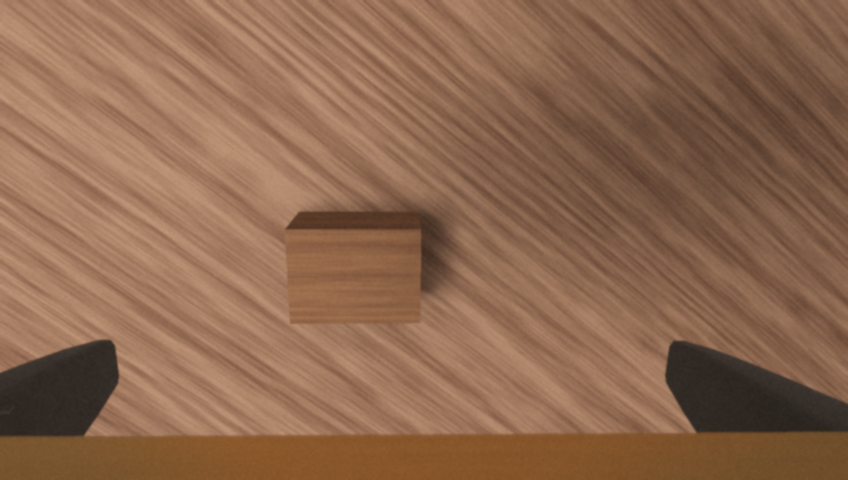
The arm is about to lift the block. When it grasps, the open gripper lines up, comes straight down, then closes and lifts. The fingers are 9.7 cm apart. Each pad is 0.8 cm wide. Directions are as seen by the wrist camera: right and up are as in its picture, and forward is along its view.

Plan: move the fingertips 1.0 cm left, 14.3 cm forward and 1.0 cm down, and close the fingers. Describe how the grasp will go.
It slips out as the fingers close.

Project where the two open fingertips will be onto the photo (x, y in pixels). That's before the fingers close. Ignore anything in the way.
(276, 312) and (502, 312)

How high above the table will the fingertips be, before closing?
1.1 cm
